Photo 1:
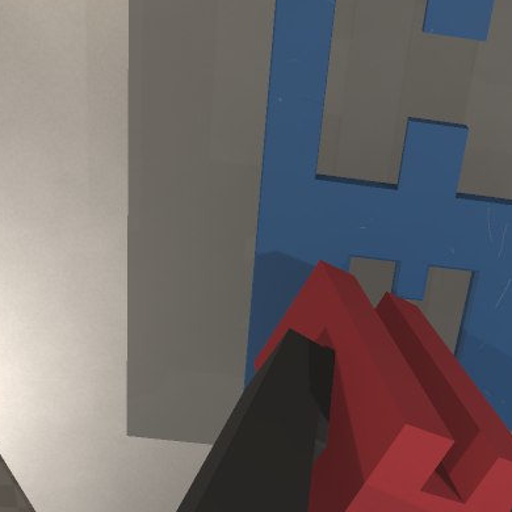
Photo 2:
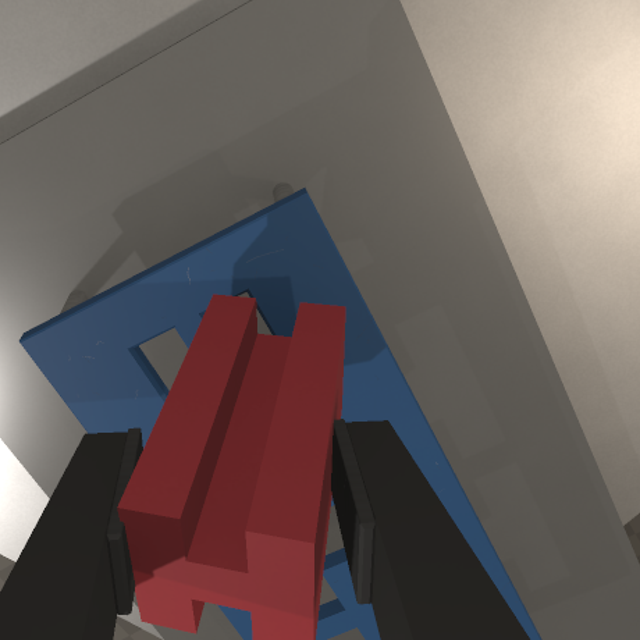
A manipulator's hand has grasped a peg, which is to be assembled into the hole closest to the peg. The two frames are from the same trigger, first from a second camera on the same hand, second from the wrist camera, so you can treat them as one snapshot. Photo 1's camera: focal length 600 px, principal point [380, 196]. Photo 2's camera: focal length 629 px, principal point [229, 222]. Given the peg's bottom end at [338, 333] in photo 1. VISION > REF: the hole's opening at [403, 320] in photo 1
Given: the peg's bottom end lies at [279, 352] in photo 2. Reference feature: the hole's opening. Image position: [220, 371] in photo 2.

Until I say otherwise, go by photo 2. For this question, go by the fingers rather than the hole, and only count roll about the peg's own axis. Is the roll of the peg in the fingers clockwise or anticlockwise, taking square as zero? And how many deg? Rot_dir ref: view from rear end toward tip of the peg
1 degree anticlockwise
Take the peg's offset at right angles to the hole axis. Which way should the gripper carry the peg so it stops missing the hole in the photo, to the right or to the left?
It should carry it to the left.
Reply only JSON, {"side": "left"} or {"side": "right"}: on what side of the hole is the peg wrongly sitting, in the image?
{"side": "right"}
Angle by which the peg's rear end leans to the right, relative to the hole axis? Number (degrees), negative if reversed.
-15
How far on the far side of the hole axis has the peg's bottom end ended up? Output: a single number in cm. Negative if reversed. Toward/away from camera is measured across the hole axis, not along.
-0.72
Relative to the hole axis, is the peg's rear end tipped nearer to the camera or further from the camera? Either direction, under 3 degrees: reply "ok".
Further
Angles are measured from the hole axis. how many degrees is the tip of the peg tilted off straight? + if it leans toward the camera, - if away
+8°
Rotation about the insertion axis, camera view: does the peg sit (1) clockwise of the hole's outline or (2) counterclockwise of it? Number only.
1
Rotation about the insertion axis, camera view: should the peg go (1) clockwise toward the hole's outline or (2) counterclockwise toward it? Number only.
2
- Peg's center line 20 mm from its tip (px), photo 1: [364, 390]
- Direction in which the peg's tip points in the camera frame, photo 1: [-0.31, -0.34, 0.89]
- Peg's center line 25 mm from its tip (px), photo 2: [255, 446]
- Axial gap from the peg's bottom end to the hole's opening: 0.59 cm
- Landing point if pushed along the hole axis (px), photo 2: [276, 338]
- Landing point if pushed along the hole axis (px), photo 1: [339, 318]
